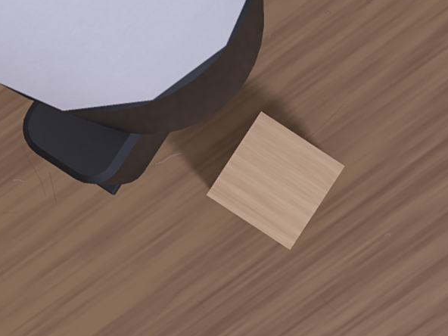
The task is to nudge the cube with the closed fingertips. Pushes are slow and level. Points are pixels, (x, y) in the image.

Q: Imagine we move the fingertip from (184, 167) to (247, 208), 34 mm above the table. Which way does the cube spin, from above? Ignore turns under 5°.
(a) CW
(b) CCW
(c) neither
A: b
